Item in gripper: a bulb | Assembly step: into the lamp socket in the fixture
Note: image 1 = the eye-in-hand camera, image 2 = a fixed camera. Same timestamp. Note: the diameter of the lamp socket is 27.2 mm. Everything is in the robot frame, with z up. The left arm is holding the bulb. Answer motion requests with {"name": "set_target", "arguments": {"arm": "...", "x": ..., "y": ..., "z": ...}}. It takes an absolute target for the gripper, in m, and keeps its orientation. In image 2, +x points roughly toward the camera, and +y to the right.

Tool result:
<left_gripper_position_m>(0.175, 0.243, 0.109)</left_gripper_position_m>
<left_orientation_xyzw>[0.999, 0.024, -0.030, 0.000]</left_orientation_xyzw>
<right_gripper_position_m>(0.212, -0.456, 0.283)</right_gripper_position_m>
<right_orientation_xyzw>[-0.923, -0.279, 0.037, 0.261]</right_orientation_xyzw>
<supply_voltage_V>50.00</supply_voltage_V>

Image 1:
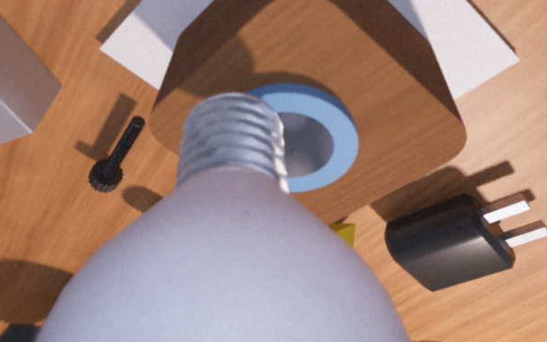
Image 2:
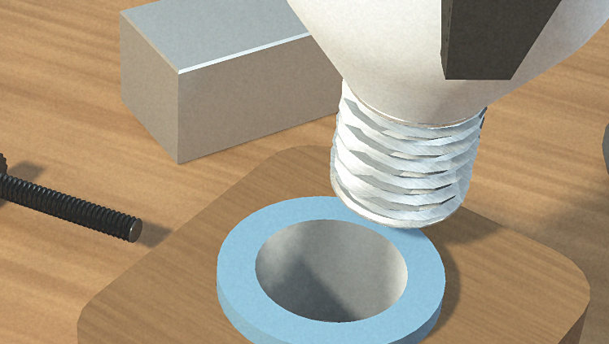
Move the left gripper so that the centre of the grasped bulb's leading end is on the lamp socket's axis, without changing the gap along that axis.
{"name": "set_target", "arguments": {"arm": "left", "x": 0.191, "y": 0.231, "z": 0.109}}
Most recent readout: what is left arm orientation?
[0.999, 0.024, -0.030, 0.000]
